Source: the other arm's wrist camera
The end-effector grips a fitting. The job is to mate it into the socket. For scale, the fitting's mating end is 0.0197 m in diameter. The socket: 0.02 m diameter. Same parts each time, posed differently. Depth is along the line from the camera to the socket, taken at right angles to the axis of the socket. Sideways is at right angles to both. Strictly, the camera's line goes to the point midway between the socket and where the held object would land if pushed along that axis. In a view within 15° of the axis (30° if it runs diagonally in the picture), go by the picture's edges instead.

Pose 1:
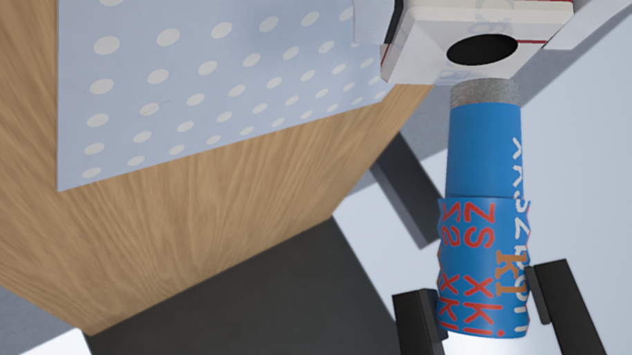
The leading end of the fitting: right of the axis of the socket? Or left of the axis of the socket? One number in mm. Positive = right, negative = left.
0.4
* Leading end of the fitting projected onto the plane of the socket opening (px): (483, 55)

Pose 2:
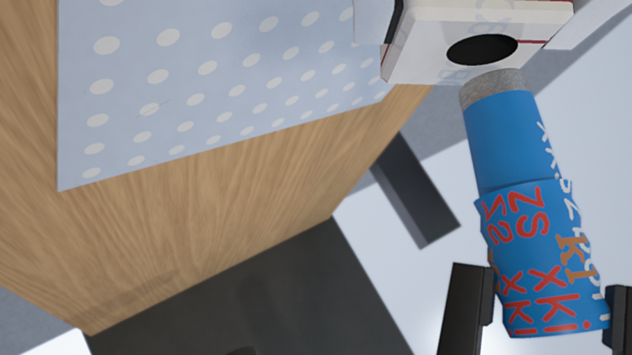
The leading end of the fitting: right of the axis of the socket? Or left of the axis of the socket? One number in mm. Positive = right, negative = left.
2.2
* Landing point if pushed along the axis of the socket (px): (489, 54)

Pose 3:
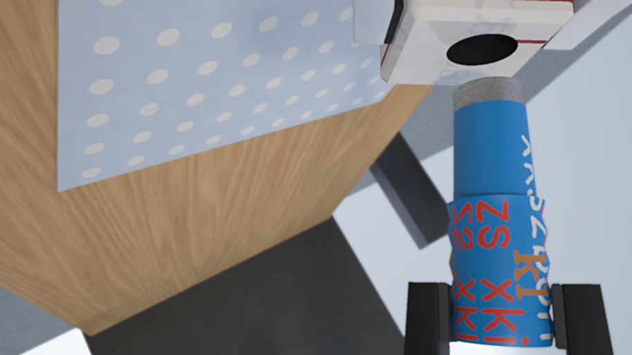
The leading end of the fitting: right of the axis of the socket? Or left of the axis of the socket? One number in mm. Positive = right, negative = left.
1.1
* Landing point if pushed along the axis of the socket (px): (485, 52)

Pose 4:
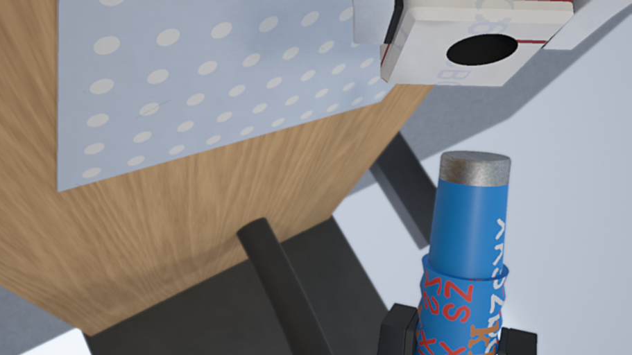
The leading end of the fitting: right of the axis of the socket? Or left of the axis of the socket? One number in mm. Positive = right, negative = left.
-3.1
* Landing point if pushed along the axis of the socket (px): (470, 57)

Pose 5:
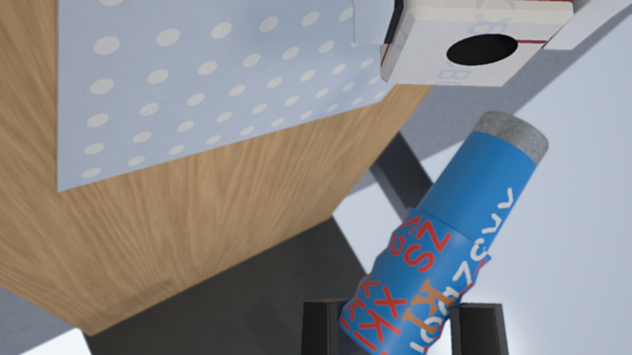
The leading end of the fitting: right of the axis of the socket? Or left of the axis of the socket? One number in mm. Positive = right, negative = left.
7.7
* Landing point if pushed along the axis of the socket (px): (509, 43)

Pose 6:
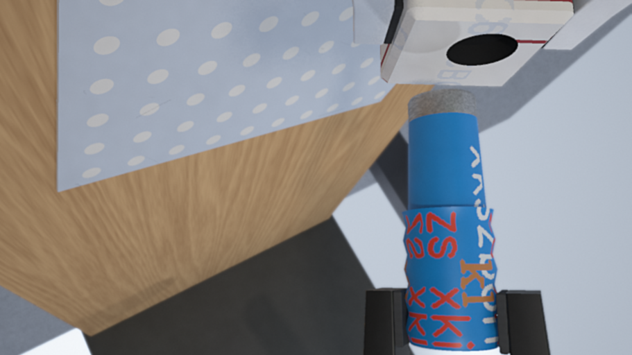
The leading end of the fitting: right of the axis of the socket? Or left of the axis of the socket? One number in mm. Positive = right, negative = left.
-12.0
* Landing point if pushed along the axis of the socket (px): (439, 58)
